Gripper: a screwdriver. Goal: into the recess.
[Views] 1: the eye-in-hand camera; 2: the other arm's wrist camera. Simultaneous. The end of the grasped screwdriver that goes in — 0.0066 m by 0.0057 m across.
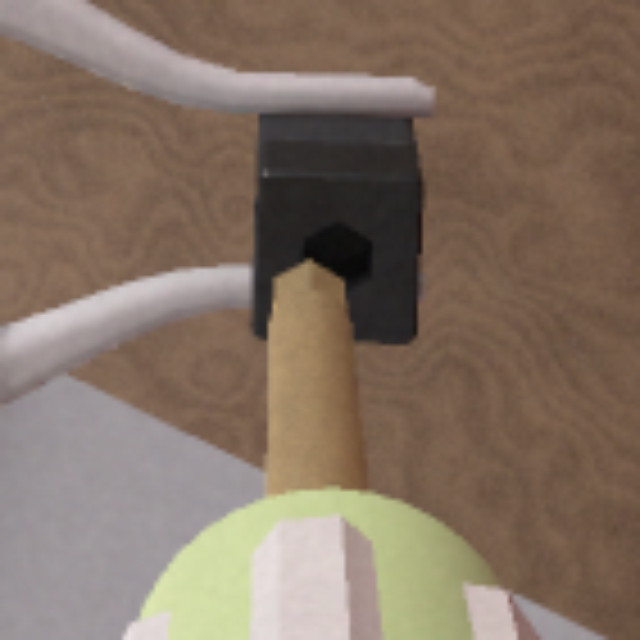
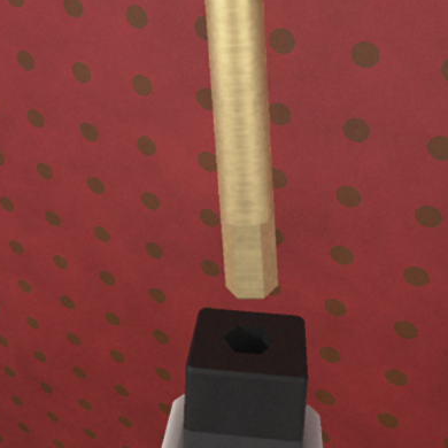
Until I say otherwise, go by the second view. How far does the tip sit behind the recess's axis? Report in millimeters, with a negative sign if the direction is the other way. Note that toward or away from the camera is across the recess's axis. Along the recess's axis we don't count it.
-2.6
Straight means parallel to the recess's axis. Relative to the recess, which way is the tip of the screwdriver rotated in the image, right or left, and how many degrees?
Right, 6 degrees
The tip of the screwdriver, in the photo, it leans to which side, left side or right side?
right
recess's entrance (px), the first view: (337, 259)
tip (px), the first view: (308, 297)
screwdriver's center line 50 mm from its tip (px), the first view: (319, 512)
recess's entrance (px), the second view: (249, 339)
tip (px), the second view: (252, 288)
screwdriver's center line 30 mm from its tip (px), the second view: (237, 52)
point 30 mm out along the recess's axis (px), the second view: (261, 122)
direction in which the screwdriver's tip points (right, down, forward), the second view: [0.06, 0.97, 0.22]
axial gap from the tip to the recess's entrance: 9.0 mm
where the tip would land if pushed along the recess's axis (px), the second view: (248, 351)
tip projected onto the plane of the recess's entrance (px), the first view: (307, 259)
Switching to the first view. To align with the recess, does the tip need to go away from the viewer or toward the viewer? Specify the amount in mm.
away, 0.2 mm
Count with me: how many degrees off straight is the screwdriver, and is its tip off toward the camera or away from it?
6 degrees, away from the camera.
